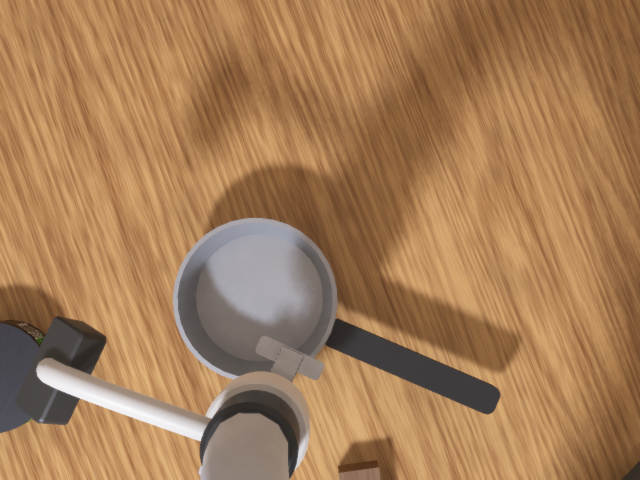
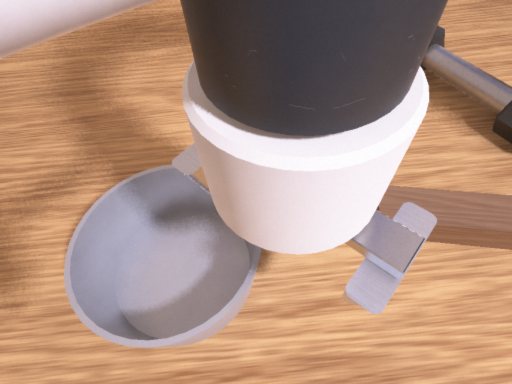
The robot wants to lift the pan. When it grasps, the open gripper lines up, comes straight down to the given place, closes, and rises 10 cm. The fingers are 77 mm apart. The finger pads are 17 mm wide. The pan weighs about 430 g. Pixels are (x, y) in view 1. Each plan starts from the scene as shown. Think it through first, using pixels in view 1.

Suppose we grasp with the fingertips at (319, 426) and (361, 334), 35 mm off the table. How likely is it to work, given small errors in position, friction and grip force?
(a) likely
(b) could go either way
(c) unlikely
Way in: a finger hits the pan at (369, 339).
Answer: c

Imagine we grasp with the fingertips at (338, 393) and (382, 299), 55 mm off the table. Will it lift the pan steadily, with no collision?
Way in: clear.
Between the pads: nothing. They close 8 mm short of it.
Answer: No.
